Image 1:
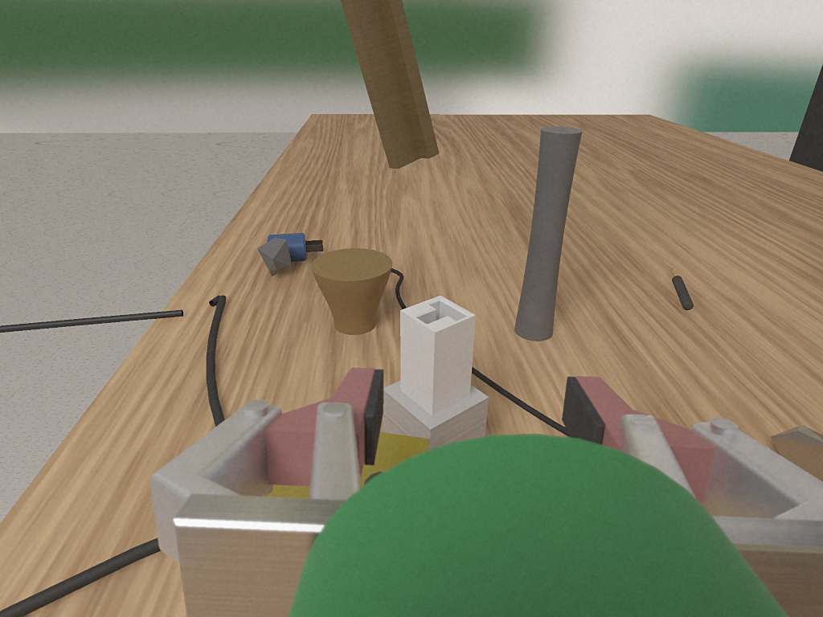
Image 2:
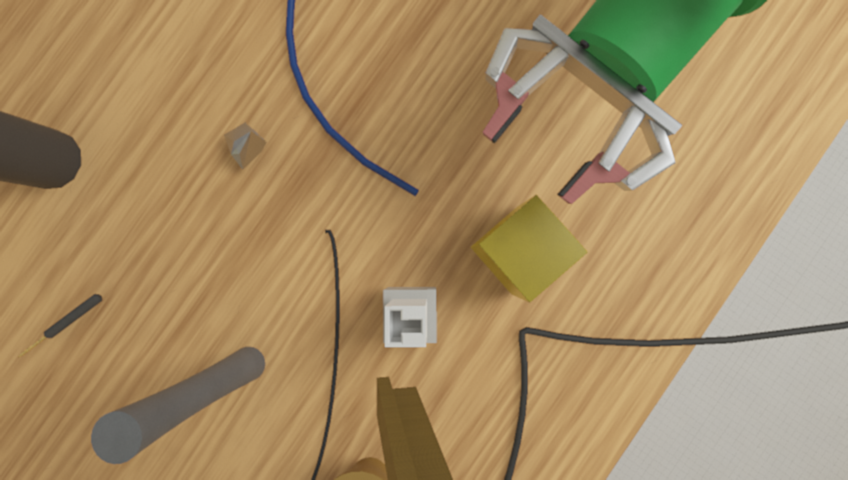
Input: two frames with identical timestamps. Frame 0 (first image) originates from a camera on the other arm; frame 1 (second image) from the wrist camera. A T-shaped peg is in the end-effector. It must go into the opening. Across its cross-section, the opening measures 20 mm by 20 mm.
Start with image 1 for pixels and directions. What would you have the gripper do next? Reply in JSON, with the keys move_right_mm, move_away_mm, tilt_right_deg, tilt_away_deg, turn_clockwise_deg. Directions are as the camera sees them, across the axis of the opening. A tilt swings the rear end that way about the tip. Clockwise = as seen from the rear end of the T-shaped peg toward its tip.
{"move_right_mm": 13.8, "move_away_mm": -15.9, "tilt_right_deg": 16, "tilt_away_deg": 1, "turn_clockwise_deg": 0}
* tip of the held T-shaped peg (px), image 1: (410, 160)
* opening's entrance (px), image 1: (437, 312)
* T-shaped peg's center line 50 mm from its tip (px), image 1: (376, 36)
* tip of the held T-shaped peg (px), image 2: (396, 395)
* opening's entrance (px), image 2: (405, 326)
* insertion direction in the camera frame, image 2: [0.03, 0.05, 1.00]
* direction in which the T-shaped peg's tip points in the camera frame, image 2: [-0.20, -0.11, 0.97]
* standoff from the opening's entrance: 0.0671 m
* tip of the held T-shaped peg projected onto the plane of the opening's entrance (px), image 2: (406, 360)
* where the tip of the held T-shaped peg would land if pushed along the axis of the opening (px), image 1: (409, 296)
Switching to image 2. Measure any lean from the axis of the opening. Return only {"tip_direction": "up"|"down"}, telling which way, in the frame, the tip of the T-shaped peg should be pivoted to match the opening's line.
{"tip_direction": "down"}
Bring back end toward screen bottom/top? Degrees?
Toward screen top, 9°
